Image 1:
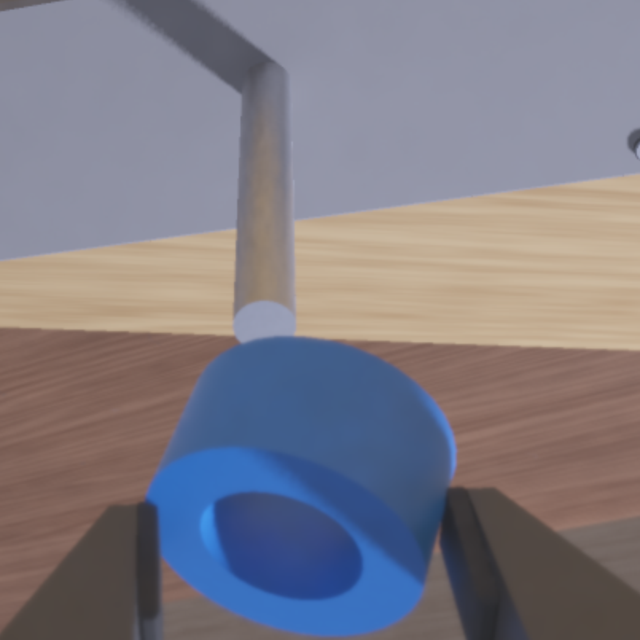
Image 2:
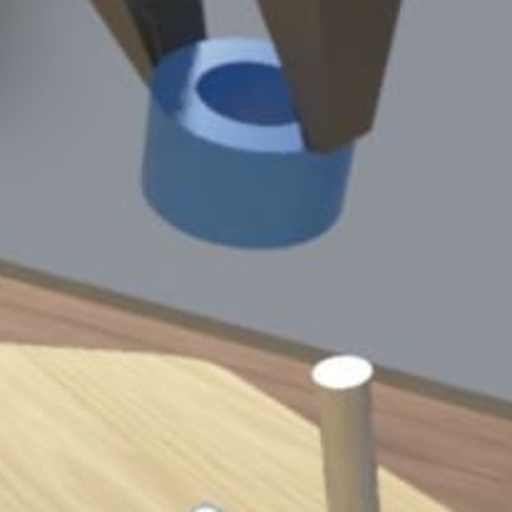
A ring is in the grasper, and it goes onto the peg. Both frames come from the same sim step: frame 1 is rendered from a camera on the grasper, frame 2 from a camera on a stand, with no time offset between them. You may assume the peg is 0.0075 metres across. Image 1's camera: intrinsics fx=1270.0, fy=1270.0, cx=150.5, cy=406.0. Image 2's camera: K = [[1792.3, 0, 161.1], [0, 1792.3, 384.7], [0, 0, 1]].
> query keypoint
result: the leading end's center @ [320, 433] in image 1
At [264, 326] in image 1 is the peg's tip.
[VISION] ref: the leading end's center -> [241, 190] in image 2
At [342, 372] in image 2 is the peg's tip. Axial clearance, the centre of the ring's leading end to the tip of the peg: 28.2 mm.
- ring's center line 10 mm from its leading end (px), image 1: [293, 511]
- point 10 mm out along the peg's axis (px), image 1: [264, 381]
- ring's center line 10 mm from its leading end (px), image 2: [252, 123]
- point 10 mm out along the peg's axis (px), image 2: [336, 306]
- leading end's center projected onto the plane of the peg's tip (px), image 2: [262, 383]
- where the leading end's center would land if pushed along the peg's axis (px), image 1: [313, 262]
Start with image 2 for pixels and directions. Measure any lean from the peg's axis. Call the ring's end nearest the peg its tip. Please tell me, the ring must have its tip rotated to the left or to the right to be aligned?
To the right.
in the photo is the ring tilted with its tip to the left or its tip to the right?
left
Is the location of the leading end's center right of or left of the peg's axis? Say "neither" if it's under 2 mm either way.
left
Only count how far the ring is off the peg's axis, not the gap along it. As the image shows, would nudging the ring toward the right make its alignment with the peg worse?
No
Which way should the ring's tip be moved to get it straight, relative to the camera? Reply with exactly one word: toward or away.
toward
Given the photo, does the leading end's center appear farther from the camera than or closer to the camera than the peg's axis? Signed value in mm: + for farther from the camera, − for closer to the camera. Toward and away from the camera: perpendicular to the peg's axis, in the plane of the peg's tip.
-0.9
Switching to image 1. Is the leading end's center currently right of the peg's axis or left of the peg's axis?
right
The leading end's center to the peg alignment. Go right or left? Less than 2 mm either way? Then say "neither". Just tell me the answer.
left
